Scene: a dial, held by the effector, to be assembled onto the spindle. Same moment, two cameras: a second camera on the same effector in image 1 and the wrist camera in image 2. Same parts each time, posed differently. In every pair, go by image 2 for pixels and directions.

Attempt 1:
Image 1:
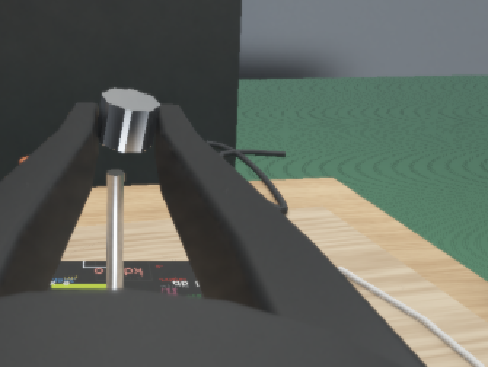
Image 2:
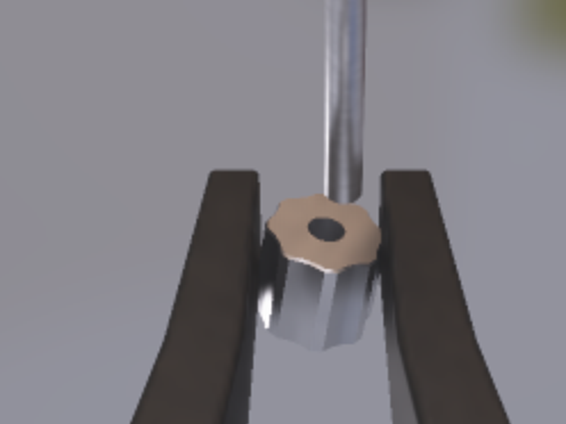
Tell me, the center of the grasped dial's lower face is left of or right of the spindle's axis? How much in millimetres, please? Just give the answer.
Left, 2.4 mm

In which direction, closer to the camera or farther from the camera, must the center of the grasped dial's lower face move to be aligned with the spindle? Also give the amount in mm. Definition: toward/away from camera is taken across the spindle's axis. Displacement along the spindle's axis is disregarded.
Closer, 2.7 mm
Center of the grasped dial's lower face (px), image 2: (326,229)
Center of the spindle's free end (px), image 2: (343,190)
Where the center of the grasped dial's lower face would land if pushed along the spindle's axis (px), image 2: (326,177)

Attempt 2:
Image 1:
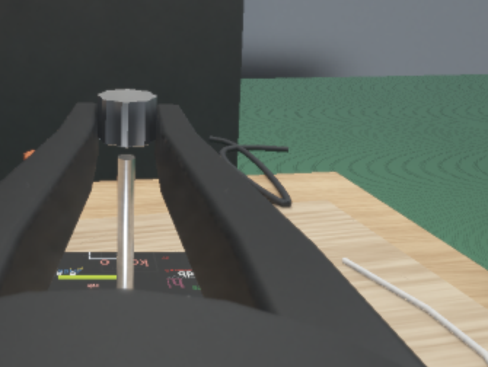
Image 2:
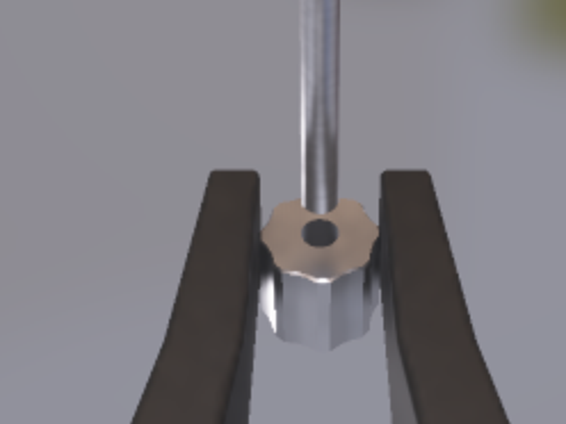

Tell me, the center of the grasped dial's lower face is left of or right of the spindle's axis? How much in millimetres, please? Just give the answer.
0.0 mm

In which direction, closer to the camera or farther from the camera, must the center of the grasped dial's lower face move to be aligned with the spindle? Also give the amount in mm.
0.0 mm
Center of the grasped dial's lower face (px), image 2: (320,233)
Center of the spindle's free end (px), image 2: (319,200)
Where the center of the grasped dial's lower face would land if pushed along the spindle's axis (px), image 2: (319,200)

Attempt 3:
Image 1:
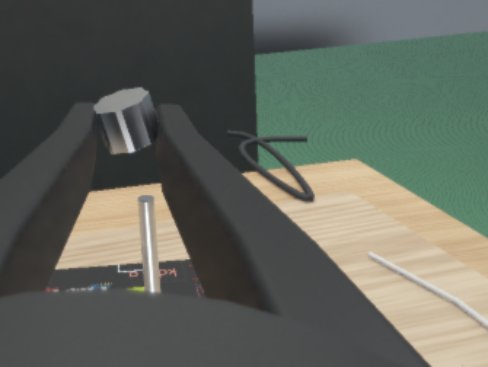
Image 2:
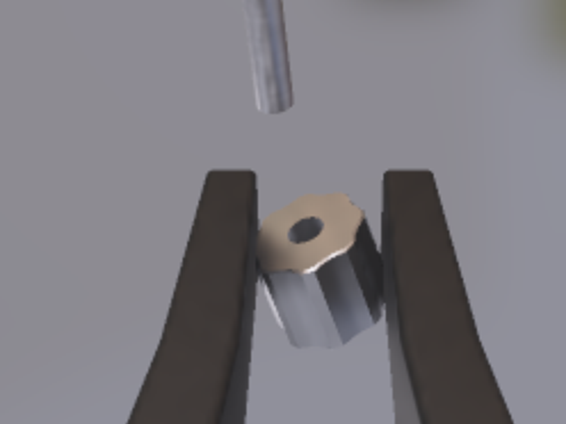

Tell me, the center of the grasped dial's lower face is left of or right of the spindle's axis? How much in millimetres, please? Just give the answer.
Right, 2.2 mm

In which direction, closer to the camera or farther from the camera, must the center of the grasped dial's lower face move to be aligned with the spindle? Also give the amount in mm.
Farther, 2.7 mm
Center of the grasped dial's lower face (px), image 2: (305,229)
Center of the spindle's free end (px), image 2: (275,102)
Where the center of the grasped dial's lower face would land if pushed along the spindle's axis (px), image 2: (291,111)

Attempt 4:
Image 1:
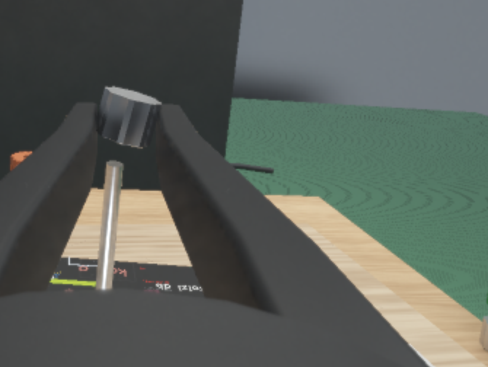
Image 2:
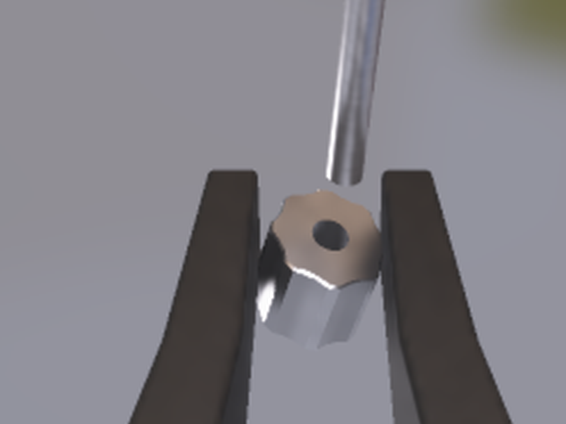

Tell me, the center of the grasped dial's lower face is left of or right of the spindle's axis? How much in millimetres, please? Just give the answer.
Left, 1.1 mm

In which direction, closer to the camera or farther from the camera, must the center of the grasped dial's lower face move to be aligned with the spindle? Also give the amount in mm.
Farther, 2.6 mm
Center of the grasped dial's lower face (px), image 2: (330,235)
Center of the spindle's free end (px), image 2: (344,173)
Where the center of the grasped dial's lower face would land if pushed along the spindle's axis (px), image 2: (336,184)
